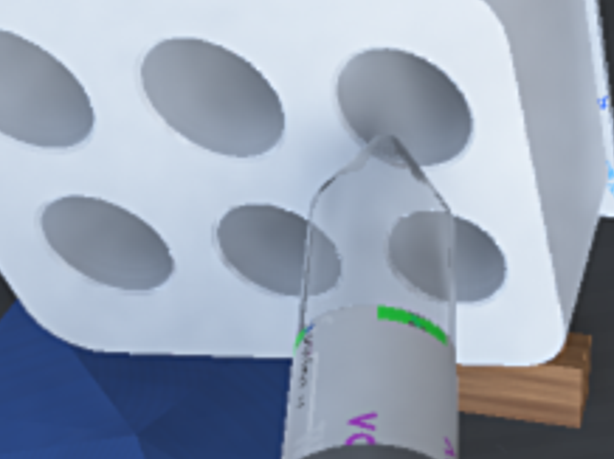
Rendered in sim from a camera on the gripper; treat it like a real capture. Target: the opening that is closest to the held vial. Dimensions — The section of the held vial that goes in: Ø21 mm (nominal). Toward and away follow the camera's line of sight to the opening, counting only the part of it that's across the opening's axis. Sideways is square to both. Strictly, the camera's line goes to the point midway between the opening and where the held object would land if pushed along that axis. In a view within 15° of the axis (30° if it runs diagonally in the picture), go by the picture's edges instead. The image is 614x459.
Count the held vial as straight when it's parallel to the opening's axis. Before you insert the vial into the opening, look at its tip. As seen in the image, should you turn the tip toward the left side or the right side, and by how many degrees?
The right side, 15 degrees

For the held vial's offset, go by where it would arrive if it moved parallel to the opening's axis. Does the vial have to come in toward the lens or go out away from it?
in
